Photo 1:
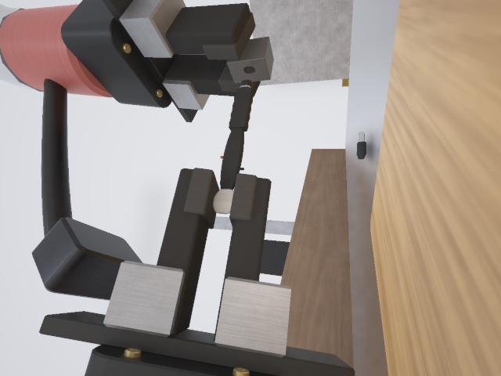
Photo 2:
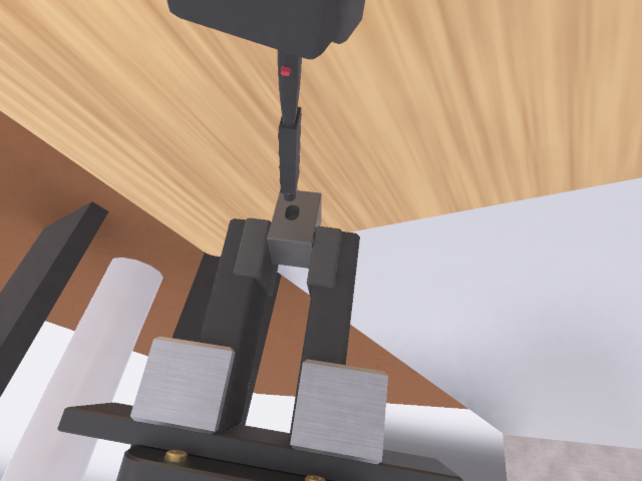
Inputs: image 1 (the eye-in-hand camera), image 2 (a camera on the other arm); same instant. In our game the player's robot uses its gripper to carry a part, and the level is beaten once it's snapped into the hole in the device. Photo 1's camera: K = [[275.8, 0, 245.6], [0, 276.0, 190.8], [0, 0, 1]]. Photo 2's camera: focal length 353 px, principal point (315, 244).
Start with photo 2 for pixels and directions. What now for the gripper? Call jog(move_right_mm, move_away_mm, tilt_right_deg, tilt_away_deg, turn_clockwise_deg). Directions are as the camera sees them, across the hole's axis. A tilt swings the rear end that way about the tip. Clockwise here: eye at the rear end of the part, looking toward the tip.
jog(0.1, 0.0, -4, 2, 2)

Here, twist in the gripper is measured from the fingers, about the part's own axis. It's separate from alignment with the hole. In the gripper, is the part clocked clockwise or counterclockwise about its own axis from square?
Counterclockwise
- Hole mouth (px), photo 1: (249, 70)
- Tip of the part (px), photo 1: (246, 82)
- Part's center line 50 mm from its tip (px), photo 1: (229, 172)
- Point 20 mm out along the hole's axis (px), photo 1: (243, 99)
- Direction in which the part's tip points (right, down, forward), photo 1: [0.15, -0.93, 0.34]
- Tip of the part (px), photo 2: (290, 194)
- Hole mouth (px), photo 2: (292, 212)
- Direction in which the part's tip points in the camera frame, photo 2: [-0.06, 0.51, 0.86]
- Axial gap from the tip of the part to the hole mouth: 9 mm
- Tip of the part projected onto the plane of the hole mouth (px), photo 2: (292, 212)
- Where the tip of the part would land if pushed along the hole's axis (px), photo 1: (249, 70)
